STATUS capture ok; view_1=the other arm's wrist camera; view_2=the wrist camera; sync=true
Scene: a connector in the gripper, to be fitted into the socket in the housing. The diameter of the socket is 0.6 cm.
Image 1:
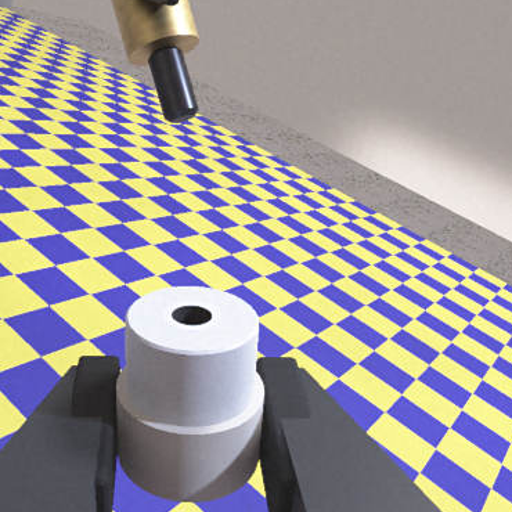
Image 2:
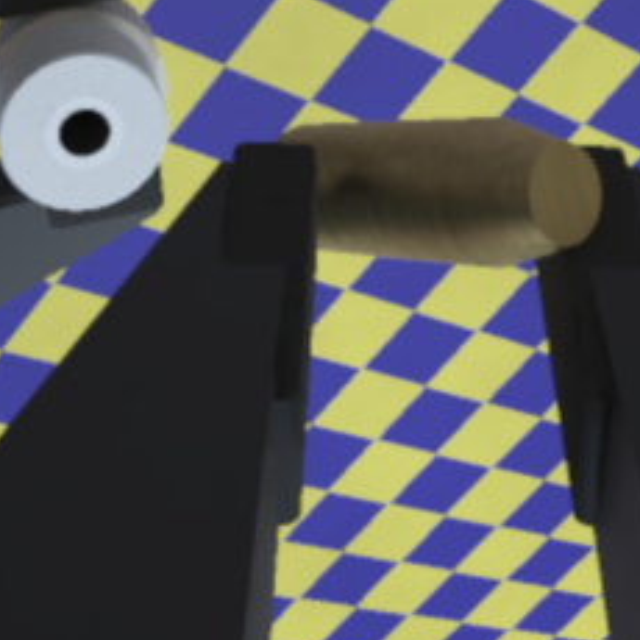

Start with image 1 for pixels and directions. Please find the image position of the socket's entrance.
(191, 315)
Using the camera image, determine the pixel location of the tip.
(182, 119)
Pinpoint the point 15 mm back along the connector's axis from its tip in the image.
(156, 26)
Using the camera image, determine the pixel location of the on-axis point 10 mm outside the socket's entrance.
(193, 252)
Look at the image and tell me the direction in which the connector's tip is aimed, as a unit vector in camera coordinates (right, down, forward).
[0.27, 0.96, -0.06]
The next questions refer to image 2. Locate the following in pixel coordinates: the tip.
(248, 184)
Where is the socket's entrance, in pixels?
(84, 132)
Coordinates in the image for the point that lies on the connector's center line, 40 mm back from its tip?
(529, 192)
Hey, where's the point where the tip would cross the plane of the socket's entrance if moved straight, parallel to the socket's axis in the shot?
(205, 93)
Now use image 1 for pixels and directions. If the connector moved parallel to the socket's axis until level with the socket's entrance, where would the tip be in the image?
(179, 272)
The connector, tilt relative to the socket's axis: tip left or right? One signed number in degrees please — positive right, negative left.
17.0
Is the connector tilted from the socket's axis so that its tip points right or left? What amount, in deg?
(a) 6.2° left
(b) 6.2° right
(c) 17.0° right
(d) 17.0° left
c
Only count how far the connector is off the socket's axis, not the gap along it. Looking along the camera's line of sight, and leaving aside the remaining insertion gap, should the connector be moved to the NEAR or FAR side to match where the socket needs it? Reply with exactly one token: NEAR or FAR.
NEAR
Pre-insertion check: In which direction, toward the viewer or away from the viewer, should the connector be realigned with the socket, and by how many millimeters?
Toward the viewer, 14.3 mm
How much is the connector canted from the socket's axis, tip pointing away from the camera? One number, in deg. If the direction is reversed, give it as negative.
-24.1
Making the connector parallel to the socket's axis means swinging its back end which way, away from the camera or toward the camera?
toward
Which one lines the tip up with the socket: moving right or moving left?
right
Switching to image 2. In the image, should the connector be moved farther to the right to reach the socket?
No
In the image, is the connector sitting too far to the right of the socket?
Yes
